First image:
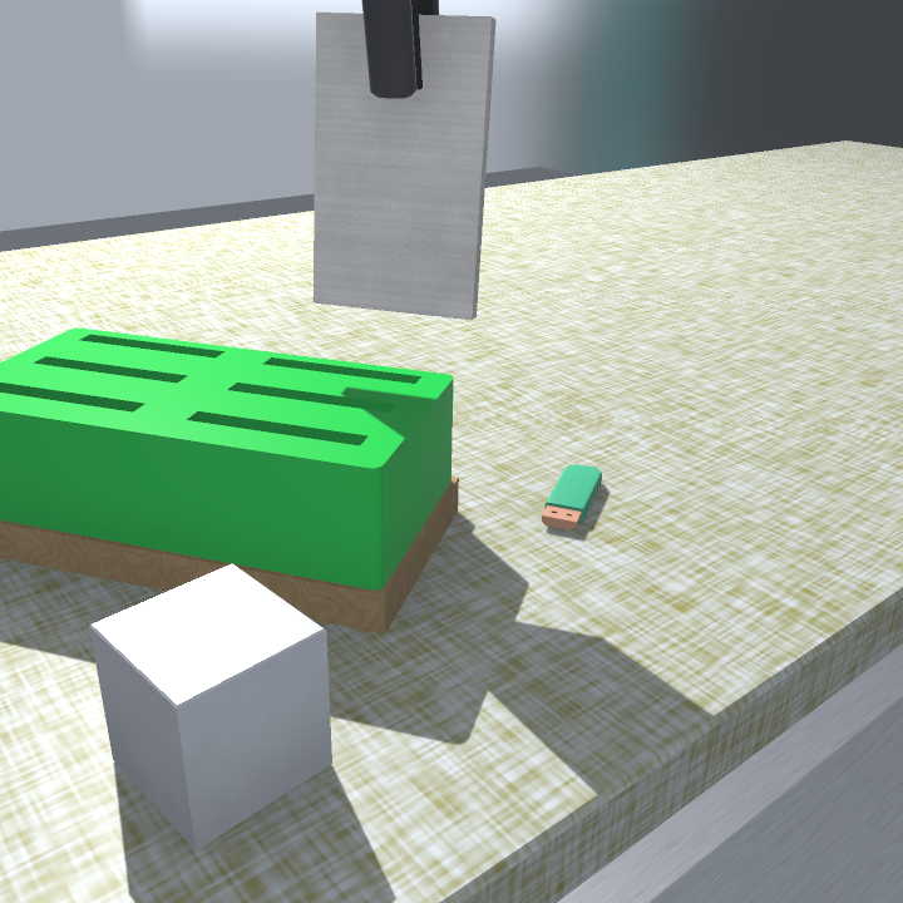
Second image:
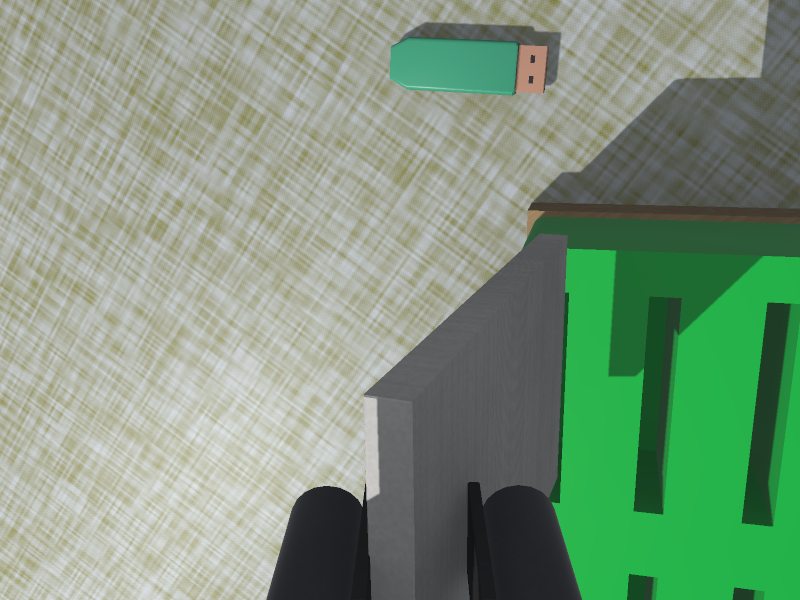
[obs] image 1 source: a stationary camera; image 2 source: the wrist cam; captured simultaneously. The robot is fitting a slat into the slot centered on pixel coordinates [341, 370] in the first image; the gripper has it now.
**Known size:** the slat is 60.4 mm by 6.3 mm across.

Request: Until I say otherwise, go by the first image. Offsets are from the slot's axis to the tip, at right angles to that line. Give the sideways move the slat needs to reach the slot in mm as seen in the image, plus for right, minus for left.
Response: -19.9 mm
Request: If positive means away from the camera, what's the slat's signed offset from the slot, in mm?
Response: -8.7 mm
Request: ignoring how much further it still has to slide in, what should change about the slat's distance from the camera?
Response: make it farther
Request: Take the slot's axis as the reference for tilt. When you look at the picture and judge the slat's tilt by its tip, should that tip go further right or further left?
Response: The tip should go further right.
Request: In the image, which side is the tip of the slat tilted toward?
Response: Left
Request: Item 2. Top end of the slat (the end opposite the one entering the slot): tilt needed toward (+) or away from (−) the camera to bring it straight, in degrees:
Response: 7°
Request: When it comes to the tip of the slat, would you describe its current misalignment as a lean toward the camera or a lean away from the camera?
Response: Toward
